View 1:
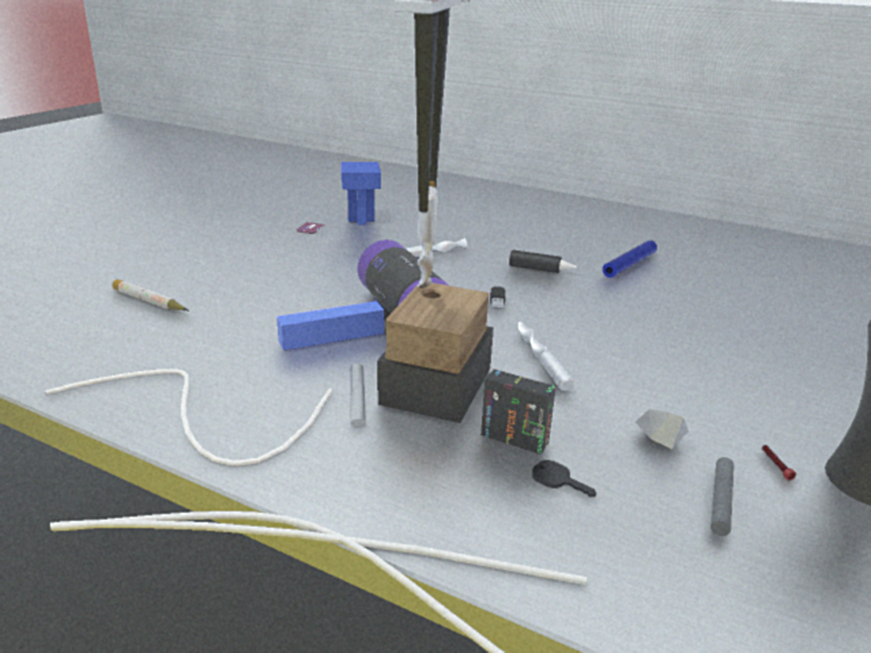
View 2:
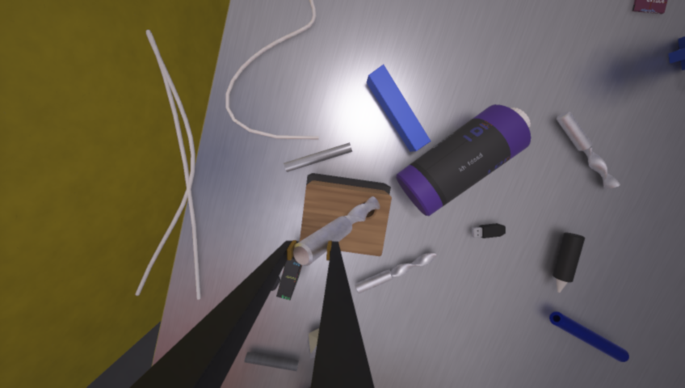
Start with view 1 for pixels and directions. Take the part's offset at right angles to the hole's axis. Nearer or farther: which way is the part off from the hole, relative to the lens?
Farther
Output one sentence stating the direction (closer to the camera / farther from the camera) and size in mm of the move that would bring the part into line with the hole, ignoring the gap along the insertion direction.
Move it 8 mm closer to the camera.
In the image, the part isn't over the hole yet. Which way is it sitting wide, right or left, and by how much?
Left, 6 mm
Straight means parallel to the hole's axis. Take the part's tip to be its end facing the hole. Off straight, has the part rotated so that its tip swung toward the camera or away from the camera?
Away from the camera
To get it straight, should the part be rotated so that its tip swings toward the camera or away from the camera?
Toward the camera
